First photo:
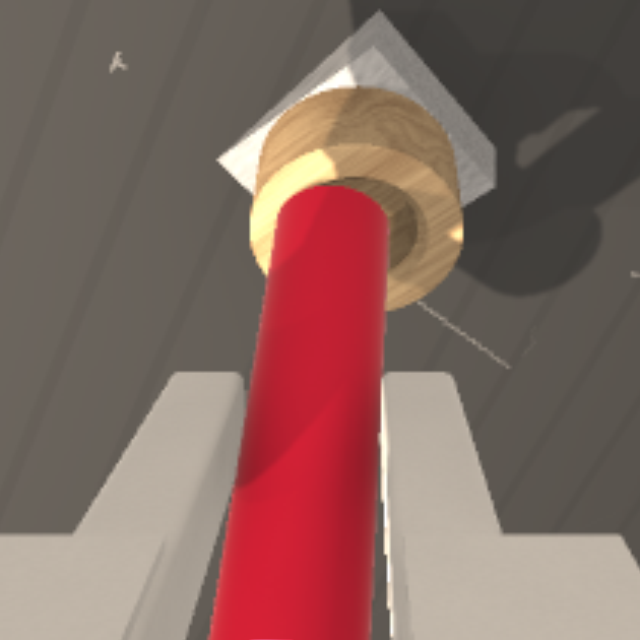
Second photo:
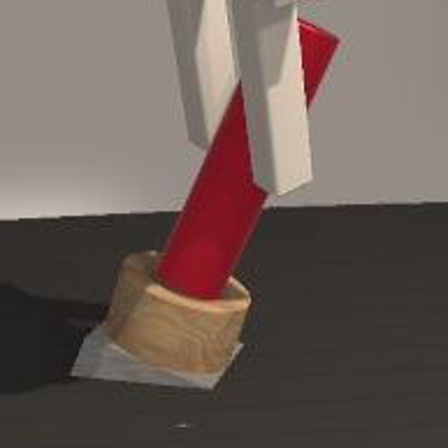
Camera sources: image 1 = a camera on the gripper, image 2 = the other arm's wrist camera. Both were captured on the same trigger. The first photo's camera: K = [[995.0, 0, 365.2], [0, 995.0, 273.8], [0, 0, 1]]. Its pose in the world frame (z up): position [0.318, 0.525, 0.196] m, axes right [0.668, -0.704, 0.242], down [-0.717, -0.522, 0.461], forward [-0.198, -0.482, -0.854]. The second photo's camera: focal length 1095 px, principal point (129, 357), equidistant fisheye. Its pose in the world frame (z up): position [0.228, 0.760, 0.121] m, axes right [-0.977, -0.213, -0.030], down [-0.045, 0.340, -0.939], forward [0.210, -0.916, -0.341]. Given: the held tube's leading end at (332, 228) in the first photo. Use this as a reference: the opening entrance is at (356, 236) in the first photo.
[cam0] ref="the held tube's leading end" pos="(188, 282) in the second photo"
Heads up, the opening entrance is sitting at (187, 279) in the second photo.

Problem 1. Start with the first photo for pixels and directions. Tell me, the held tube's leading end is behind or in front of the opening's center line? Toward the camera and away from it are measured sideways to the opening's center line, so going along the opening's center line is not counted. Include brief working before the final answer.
The first photo: leading end at (332, 228), opening at (356, 236)
The second photo: leading end at (188, 282), opening at (187, 279)
Let g be the gap along the axis, d the offset away from the first photo's camera, and s the offset to the right in the first photo
s ≈ -4.6 mm
In the first photo it looks -1.6 mm out along the axis: 0.61 g + 0.79 d + 0.02 s = -1.6
In the second photo it looks -0.5 mm out along the axis: 0.94 g + 0.22 d + 0.27 s = -0.5
Solving: g = 1.5 mm, d = -3.1 mm
Answer: in front
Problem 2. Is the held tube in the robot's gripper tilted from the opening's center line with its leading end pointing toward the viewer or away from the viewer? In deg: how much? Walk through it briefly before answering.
If it were straight, the held tube would be seen about 37° from end-on
It's seen about 44° from end-on
Its rear end leans 44 - 37 = 7° away from the viewer, so its leading end points toward the viewer
Answer: toward, 7°
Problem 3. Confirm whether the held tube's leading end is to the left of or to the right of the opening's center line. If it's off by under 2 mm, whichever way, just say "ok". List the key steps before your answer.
Leading end at (332, 228), opening at (356, 236)
Gap along the axis ≈ 1.5 mm
Pushed straight in, it lands at (333, 223)
Its miss has a component of 24.0 px to the left
Scale that way ≈ 5.18 px/mm
Offset = 24.0 / 5.18 = 4.6 mm
Answer: left
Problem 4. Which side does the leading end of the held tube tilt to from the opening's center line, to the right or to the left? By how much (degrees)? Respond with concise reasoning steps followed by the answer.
Leading end at (332, 228)
50 mm back along its center line: (310, 448)
If it were straight, that would be at (324, 426)
The difference has a component of 14.7 px to the left
At about 6.49 px/mm, that's 14.7 / 6.49 = 2.3 mm
Its rear end leans asin(2.3 / 50) = 3° that way, so its leading end points to the right
Answer: right, 3°
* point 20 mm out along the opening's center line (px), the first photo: (356, 305)
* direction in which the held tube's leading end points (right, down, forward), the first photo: [0.05, -0.72, 0.69]
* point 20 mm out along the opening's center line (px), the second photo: (205, 221)
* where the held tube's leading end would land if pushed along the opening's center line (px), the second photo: (187, 286)
